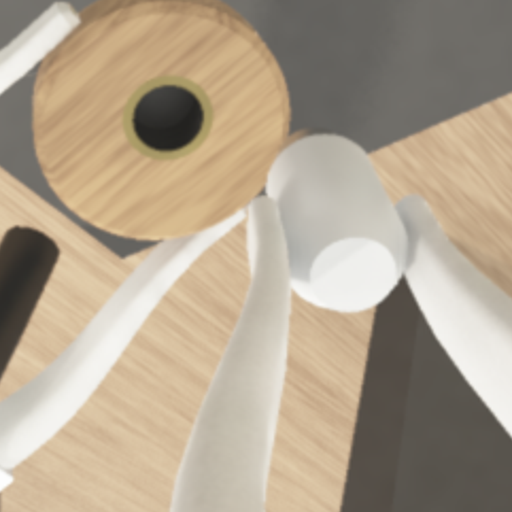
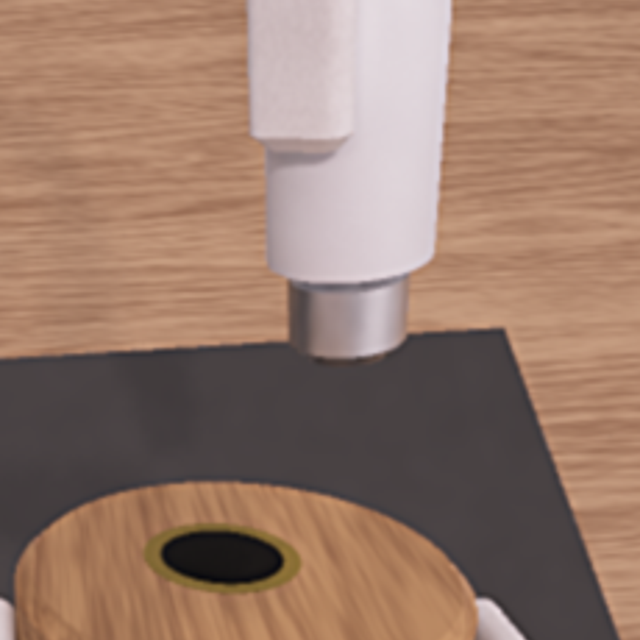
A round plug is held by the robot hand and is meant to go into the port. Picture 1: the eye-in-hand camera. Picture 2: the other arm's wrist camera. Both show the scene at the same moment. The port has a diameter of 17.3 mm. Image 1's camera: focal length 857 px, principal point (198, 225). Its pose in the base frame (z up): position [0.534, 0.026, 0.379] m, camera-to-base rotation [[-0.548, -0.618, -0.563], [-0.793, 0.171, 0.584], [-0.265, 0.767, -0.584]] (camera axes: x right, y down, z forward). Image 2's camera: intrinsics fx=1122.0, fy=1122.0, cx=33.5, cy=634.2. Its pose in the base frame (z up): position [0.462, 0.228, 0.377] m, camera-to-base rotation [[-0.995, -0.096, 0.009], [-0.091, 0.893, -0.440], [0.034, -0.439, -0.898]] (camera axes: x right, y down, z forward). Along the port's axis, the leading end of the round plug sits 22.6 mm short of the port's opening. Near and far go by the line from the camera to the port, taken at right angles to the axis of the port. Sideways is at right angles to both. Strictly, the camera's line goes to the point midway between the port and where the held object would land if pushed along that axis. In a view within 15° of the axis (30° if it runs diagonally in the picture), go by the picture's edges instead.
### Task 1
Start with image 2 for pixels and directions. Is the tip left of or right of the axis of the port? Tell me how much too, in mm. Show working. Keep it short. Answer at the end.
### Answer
Tip at (346, 351), port at (221, 556)
Gap along the axis ≈ 22.6 mm
Pushed straight in, it lands at (325, 494)
Its miss has a component of 95.1 px right
Scale that way ≈ 6.91 px/mm
Offset = 95.1 / 6.91 = 13.8 mm
So: 13.8 mm right

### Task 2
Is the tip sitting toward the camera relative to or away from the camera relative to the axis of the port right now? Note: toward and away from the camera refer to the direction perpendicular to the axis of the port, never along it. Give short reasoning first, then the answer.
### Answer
Image 2: tip at (346, 351), port at (221, 556)
Image 1: tip at (311, 158), port at (168, 119)
Let g be the gap along the axis, d the offset away from image 2's camera, and s the offset to the right in image 2
s ≈ 13.8 mm
In image 2 it looks 31.2 mm out along the axis: 0.9 g + 0.44 d - 0.02 s = 31.2
In image 1 it looks 27.0 mm across the axis (right is positive): 0.99 d + 0.14 s = 27.0
Solving: g = 22.6 mm, d = 25.3 mm
So: Away

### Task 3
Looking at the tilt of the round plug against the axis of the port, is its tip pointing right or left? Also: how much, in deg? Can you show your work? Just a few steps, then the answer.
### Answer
Tip at (346, 351)
20 mm back along its center line: (349, 210)
If it were straight, that would be at (366, 206)
The difference has a component of 17.0 px left
At about 7.58 px/mm, that's 17.0 / 7.58 = 2.2 mm
Its tail end leans asin(2.2 / 20) = 6° that way, so its tip points right
So: 6 degrees right

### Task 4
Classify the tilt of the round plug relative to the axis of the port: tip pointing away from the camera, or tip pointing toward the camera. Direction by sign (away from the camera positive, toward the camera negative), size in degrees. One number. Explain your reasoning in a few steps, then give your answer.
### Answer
Tip at (346, 351)
20 mm back along its center line: (349, 210)
If it were straight, that would be at (366, 206)
The difference has a component of 2.9 px toward the camera
At about 1.31 px/mm, that's 2.9 / 1.31 = 2.2 mm
Its tail end leans asin(2.2 / 20) = 6° that way, so its tip points away from the camera
So: 6
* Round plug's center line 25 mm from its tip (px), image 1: (328, 208)
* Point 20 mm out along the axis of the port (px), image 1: (180, 155)
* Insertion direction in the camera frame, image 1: [-0.17, -0.50, 0.85]
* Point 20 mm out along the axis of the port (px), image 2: (234, 419)
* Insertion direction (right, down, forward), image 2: [0.00, 0.86, 0.51]
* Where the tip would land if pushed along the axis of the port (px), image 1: (285, 118)
